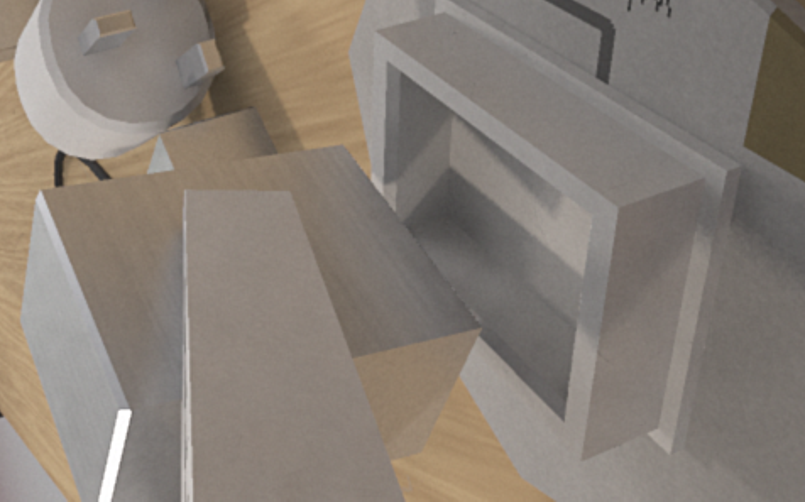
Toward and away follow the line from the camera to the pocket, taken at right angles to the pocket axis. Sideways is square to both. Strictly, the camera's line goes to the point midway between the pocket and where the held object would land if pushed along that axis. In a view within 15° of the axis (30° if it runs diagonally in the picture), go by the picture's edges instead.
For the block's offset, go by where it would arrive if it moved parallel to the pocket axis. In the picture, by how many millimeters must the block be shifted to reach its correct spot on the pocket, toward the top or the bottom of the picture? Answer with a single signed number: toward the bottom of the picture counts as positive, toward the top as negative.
-3.6 mm
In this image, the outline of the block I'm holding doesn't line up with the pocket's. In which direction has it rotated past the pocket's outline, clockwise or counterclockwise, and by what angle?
Clockwise, 11°.
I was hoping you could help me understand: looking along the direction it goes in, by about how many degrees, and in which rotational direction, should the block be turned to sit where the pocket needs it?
11° counterclockwise
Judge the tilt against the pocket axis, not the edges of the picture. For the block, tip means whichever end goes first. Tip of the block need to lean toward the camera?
Yes
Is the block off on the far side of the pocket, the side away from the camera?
Yes
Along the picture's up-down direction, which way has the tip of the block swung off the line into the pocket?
Downward
